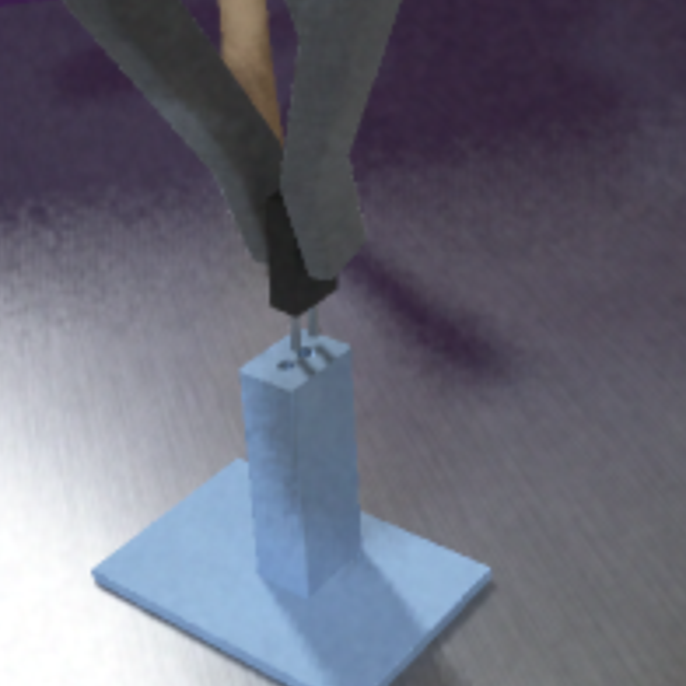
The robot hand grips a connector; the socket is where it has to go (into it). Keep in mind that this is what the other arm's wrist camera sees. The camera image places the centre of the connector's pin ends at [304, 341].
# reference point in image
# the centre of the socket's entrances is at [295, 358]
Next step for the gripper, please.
Tilt the connector's top 2 degrees to the left and 3 degrees away from the viewer, pivoting on its lower end. Move the connector 2 mm to the left and 3 mm toward the viewer. Then slide it straight in.
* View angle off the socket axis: 58 degrees
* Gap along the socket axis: 2 mm
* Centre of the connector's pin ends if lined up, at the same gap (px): [294, 349]
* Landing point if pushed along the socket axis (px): [305, 349]
